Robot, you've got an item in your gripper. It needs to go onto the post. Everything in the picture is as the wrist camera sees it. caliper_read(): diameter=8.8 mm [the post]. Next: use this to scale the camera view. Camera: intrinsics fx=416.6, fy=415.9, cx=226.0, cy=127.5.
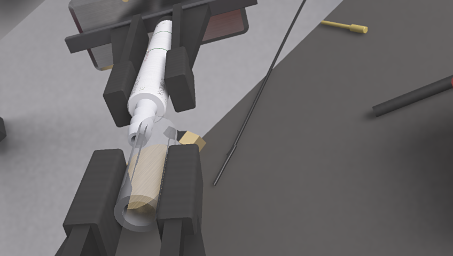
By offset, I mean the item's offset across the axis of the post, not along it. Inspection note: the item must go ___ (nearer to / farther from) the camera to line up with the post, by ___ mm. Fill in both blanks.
Farther from, 5.6 mm

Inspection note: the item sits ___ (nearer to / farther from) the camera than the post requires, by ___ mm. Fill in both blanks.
Nearer to, 5.6 mm

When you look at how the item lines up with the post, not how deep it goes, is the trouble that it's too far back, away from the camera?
No

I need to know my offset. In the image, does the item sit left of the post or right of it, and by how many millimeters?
Right of it, 6.3 mm

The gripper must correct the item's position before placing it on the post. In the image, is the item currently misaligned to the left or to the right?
To the right
